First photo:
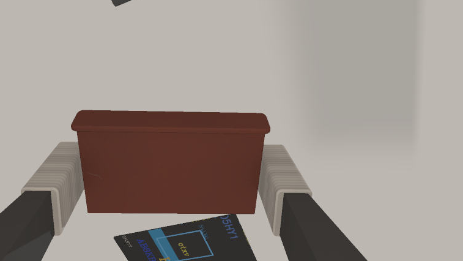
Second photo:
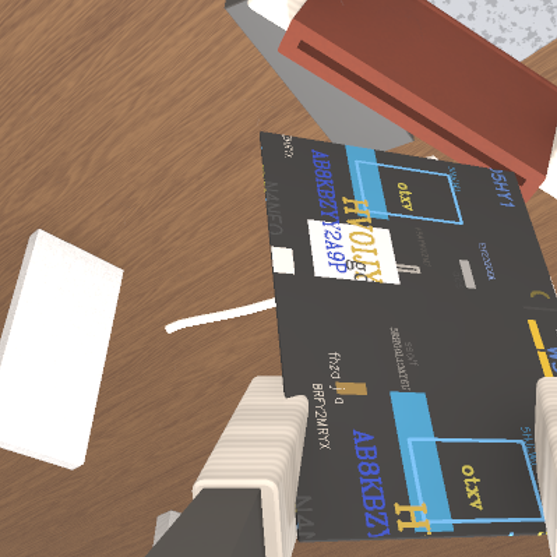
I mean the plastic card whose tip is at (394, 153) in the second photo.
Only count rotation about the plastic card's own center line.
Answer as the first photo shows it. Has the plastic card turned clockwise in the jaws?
no

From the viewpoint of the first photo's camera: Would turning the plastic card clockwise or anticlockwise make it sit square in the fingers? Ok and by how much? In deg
clockwise, 20 degrees

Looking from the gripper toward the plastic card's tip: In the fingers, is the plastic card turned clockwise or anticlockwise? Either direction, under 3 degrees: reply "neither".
clockwise
